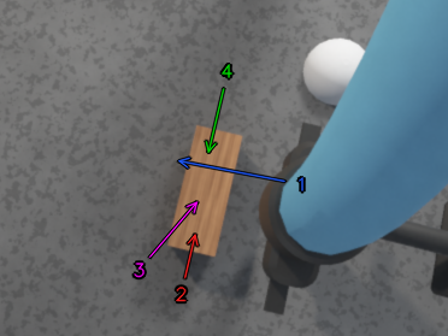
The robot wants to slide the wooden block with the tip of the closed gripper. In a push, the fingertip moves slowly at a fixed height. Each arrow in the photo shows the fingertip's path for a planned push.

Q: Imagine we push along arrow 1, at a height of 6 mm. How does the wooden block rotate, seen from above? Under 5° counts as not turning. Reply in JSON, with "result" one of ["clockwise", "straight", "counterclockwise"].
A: {"result": "counterclockwise"}

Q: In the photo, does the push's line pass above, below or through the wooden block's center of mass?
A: Above it

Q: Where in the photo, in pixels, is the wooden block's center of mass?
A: [204, 192]

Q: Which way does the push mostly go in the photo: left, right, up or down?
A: left

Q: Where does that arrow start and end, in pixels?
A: From [284, 181] to [179, 160]
